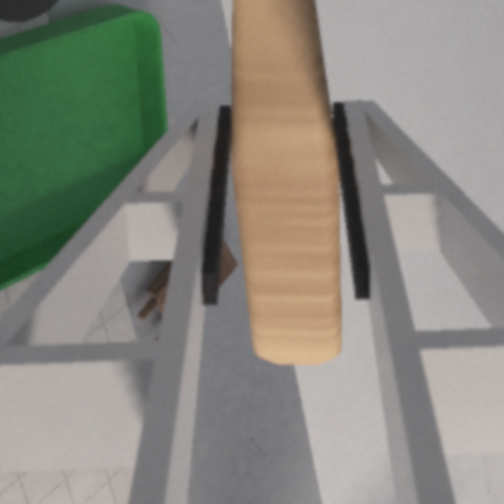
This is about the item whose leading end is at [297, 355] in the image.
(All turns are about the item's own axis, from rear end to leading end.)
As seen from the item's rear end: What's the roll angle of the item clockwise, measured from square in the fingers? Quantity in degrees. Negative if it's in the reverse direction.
+5
